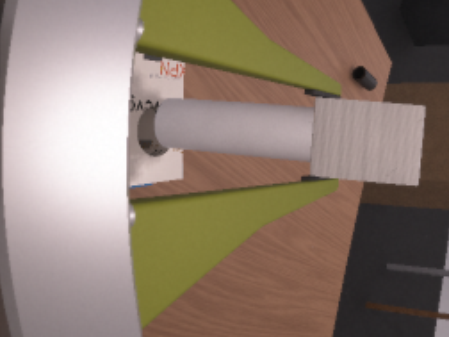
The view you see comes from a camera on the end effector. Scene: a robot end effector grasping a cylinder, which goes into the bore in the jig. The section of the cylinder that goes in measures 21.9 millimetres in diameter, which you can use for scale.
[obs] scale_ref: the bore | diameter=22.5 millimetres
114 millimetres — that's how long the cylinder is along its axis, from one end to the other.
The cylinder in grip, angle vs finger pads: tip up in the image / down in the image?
up
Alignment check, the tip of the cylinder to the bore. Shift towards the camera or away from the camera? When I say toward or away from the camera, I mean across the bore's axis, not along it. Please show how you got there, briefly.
Tip at (165, 122), bore at (156, 131)
Gap along the axis ≈ 2.8 mm
Pushed straight in, it lands at (161, 122)
Its miss has a component of 4.9 px away from the camera
Scale that way ≈ 1.66 px/mm
Offset = 4.9 / 1.66 = 3.0 mm
=> towards
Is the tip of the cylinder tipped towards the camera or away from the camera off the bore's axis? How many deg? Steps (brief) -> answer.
Tip at (165, 122)
50 mm back along its center line: (264, 130)
If it were straight, that would be at (246, 121)
The difference has a component of 22.8 px away from the camera
At about 1.56 px/mm, that's 22.8 / 1.56 = 14.6 mm
Its back end leans asin(14.6 / 50) = 17° that way, so its tip points towards the camera
=> 17° towards
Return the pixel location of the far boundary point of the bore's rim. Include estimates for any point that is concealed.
(174, 130)
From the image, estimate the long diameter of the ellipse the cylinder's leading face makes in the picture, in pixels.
40
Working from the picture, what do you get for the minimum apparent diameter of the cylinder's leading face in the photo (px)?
21
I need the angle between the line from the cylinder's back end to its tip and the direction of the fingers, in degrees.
107
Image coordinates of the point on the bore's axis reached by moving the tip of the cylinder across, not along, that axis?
(160, 131)
